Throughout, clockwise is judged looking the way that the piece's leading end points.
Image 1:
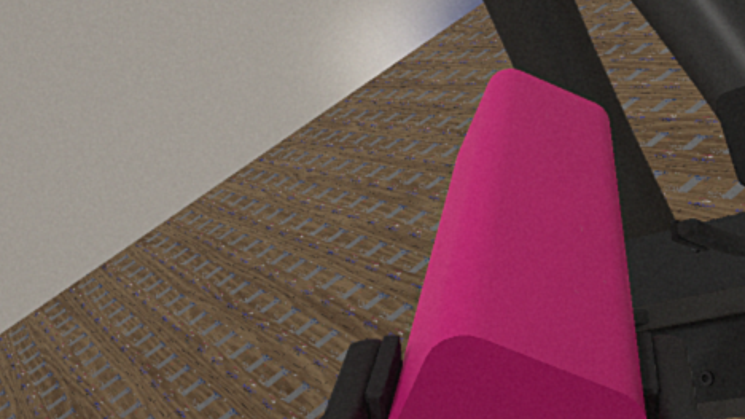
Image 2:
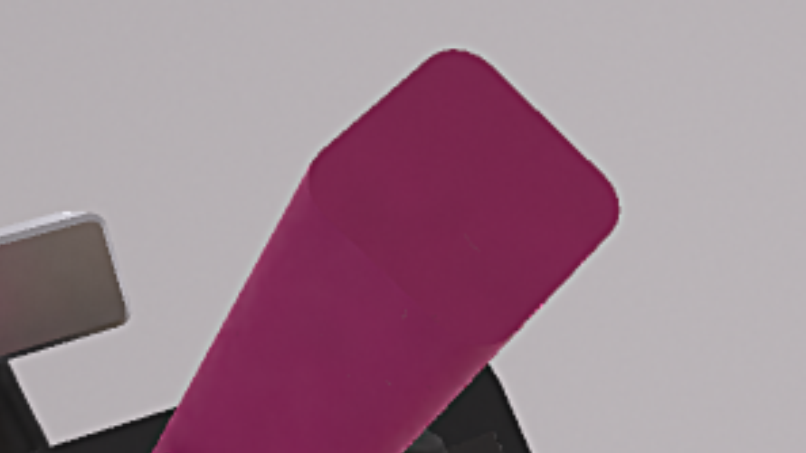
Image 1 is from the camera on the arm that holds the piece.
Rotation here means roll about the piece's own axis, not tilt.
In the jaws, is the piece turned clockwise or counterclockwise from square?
clockwise
